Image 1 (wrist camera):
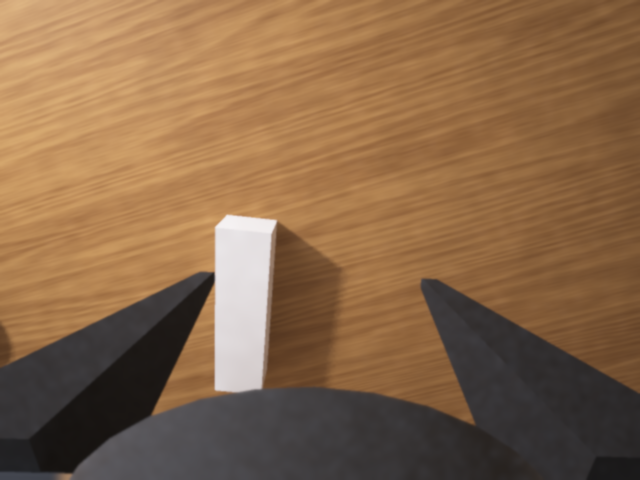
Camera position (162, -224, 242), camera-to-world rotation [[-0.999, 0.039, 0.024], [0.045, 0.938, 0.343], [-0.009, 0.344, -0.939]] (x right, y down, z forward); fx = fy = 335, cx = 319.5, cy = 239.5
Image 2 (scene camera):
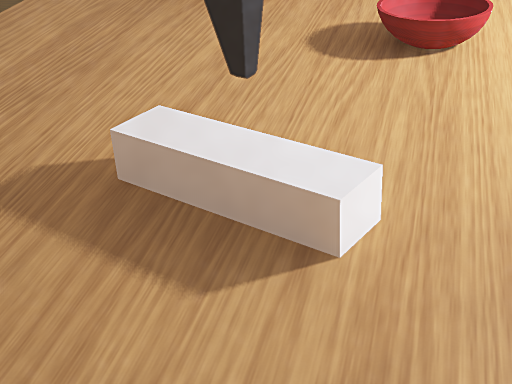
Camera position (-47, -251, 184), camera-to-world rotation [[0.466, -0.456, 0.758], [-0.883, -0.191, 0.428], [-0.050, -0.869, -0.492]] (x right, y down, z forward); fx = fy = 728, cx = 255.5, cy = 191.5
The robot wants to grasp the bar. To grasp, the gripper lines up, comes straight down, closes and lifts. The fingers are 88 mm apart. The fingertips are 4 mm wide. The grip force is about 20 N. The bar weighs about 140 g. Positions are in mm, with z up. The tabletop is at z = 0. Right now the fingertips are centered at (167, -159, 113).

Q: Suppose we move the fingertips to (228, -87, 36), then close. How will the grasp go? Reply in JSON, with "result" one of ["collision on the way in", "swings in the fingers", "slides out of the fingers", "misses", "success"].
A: {"result": "misses"}

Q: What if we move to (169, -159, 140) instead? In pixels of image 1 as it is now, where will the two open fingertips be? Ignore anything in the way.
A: (186, 311) and (437, 319)

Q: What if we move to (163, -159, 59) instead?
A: (249, 234) and (401, 239)

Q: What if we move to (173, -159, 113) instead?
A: (202, 276) and (407, 282)

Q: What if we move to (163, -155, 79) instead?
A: (242, 254) and (409, 259)

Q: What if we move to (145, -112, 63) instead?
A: (286, 307) and (430, 312)

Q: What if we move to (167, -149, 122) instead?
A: (212, 306) and (425, 313)

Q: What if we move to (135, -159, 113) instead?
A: (290, 273) and (497, 279)
